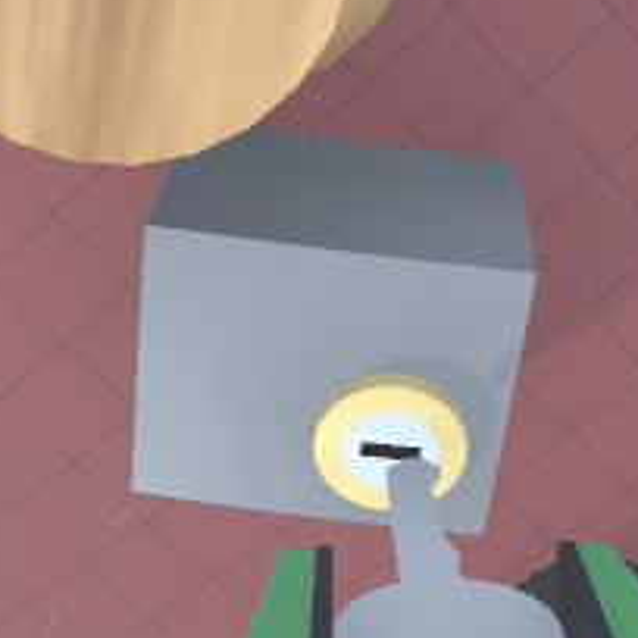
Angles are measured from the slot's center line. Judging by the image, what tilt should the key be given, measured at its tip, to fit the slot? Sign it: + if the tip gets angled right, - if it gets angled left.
5°

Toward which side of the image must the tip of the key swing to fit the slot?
Right

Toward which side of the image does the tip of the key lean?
Left

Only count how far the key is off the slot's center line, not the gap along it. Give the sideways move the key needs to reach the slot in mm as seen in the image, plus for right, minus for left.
-3.4 mm

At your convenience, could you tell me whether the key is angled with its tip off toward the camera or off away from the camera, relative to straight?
Away

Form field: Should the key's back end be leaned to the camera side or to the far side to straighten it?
The back end should be leaned 9° to the far side.

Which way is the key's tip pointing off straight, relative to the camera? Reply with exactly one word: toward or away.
away

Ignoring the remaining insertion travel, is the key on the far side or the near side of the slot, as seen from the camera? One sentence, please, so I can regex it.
It is on the near side.

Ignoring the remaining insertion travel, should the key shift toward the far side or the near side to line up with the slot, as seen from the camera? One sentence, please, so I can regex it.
It should shift toward the far side.

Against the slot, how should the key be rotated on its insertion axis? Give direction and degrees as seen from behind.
Clockwise 7°

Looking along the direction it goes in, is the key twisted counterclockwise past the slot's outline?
Yes.

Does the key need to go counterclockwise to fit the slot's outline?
No
